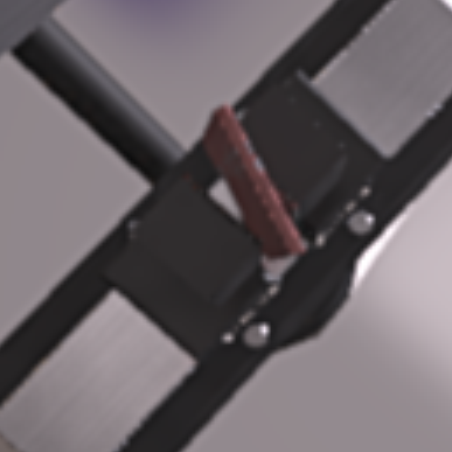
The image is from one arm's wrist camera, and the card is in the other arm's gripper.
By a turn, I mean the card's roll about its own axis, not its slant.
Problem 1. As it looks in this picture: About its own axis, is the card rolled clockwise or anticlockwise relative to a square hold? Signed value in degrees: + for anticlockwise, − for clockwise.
-19
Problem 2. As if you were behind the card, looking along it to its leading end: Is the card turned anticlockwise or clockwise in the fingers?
anticlockwise
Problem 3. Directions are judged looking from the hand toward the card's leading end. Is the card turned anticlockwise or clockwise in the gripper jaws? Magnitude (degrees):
anticlockwise, 19 degrees
